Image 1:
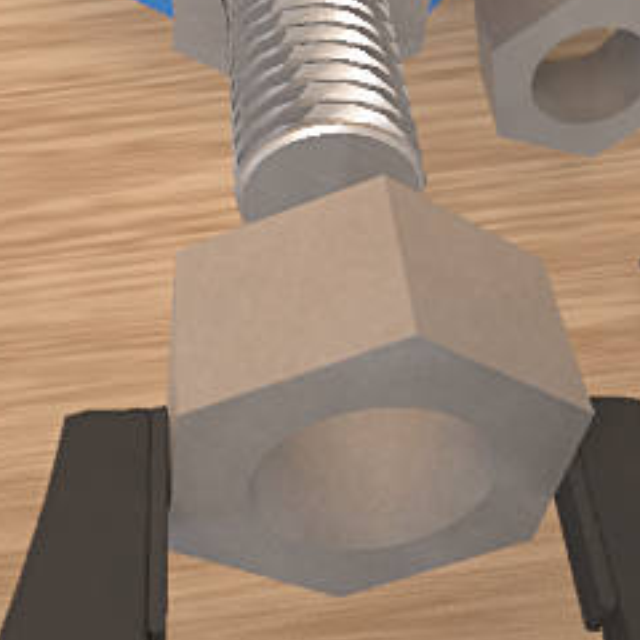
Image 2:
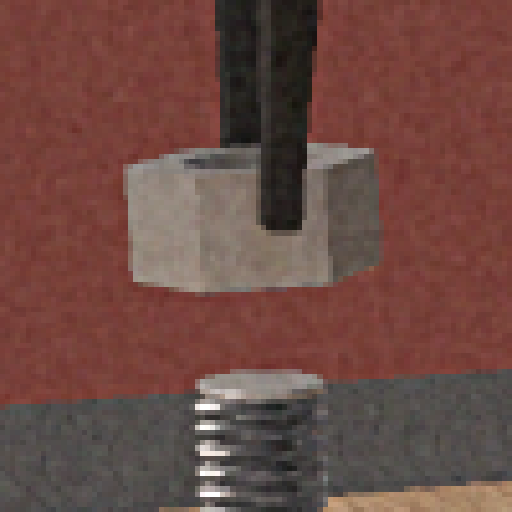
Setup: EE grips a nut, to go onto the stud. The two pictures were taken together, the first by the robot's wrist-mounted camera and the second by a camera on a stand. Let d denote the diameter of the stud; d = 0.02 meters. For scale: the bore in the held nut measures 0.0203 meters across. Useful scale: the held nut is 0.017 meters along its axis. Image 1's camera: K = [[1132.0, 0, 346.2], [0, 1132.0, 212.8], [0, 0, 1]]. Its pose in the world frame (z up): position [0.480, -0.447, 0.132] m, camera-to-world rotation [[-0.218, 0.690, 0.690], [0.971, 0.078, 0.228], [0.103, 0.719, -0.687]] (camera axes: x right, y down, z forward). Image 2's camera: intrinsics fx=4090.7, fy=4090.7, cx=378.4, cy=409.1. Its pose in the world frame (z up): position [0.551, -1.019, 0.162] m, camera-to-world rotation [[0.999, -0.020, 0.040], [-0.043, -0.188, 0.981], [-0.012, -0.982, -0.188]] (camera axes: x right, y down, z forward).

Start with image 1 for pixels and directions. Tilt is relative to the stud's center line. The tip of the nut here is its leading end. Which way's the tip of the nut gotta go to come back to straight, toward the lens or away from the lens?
Toward
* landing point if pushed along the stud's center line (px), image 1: (331, 198)
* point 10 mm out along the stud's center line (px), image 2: (259, 314)
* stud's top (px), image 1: (331, 199)
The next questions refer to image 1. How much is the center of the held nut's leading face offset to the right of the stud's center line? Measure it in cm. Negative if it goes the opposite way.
0.00
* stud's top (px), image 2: (260, 381)
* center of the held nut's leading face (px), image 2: (257, 273)
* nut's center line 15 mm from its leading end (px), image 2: (251, 172)
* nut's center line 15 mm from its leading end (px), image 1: (369, 463)
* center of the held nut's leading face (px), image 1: (348, 324)
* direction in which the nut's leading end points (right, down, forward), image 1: [-0.12, -0.69, 0.72]
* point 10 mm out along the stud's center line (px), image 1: (341, 273)
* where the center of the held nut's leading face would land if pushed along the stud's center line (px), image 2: (259, 381)
